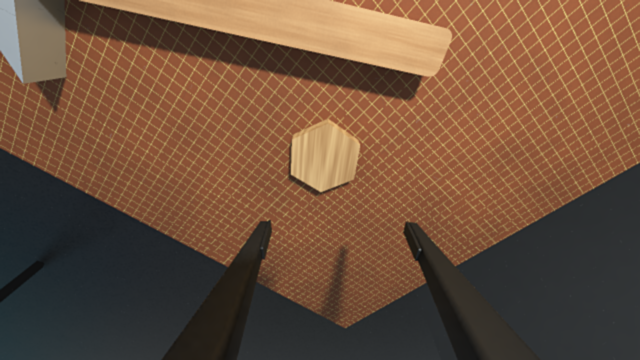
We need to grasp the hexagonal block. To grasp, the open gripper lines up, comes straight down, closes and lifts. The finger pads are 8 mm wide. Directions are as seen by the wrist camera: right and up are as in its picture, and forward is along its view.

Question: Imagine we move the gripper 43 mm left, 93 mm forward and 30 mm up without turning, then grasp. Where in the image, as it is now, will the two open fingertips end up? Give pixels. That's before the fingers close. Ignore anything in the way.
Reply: (245, 174) and (323, 175)

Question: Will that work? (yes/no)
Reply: no
